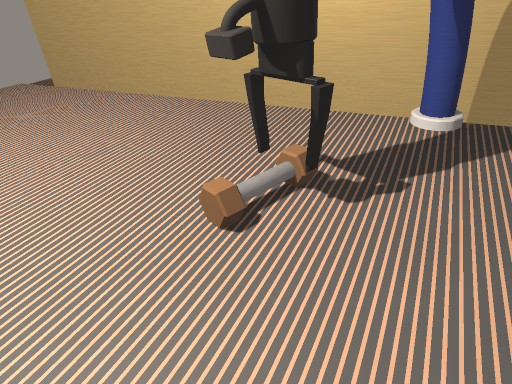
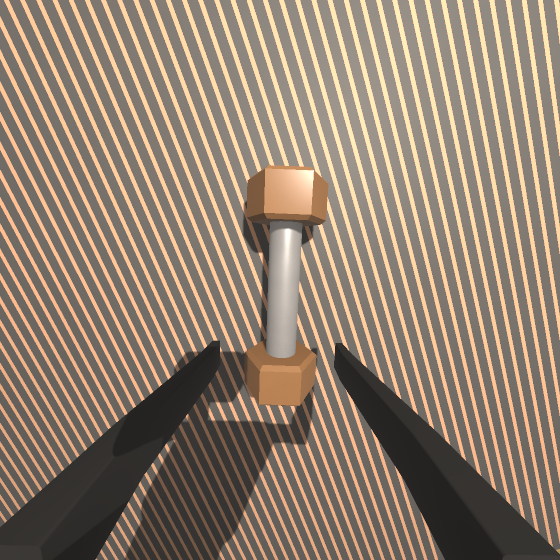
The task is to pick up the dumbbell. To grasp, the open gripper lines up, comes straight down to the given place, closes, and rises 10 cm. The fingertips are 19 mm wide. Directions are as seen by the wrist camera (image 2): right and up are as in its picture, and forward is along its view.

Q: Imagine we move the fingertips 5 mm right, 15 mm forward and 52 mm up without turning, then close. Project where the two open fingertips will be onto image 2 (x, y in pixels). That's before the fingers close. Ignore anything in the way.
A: (231, 280) and (335, 282)

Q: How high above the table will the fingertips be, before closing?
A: 22 mm

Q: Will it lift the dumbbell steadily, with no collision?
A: Yes
